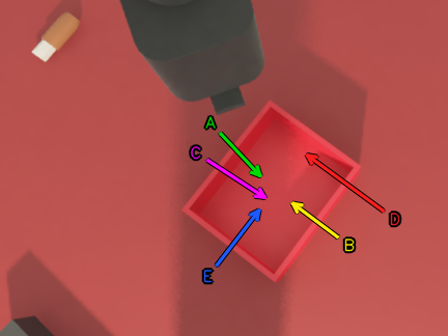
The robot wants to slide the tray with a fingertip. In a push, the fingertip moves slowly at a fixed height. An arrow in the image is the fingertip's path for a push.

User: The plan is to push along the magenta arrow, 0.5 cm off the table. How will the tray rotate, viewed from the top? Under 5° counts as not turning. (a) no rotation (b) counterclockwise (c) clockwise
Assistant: b

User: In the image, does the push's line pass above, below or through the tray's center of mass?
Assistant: Below it

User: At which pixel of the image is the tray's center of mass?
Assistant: (275, 192)

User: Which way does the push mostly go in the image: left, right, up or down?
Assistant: right
